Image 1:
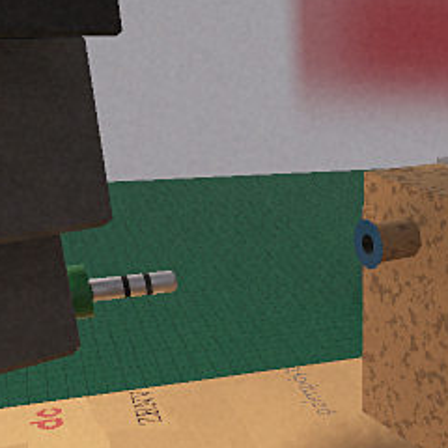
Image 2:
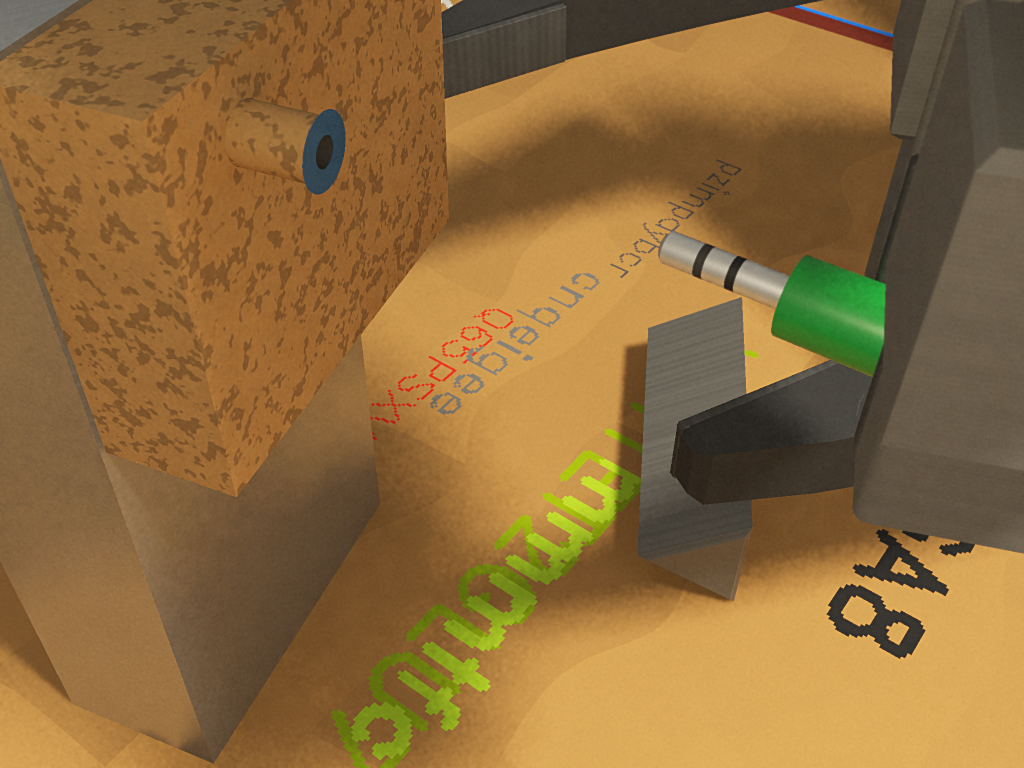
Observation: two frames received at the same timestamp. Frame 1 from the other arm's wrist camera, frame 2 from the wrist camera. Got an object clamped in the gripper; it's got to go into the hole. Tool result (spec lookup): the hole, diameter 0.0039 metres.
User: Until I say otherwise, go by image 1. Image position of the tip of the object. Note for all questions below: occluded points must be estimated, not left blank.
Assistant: (175, 280)
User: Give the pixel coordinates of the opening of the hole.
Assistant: (367, 244)
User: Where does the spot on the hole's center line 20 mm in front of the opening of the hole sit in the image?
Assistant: (279, 260)
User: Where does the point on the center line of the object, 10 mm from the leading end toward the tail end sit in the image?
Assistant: (114, 287)
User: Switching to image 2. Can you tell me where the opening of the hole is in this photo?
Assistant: (324, 152)
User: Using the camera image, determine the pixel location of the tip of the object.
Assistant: (663, 245)
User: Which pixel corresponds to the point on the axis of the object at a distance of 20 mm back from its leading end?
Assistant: (849, 319)
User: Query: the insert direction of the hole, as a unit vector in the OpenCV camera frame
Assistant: [-0.93, -0.27, 0.27]
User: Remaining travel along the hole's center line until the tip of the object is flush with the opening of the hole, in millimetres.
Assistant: 39.7 mm
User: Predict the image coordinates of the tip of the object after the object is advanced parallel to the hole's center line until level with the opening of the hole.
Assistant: (320, 161)
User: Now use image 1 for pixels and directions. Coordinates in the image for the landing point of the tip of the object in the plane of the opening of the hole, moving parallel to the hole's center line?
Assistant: (365, 246)
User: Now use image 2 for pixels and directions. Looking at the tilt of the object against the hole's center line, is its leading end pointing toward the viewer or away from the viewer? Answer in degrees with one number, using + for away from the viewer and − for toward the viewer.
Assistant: 9
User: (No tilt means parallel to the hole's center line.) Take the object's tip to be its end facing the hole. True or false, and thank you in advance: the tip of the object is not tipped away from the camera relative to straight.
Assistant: False
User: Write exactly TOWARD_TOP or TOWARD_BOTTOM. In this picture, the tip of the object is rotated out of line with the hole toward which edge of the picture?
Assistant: TOWARD_TOP
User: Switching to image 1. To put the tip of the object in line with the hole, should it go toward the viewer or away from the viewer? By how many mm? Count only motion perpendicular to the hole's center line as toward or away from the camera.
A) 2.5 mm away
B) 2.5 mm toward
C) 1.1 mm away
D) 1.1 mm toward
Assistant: D
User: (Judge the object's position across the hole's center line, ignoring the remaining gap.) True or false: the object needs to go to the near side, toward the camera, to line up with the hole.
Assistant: True
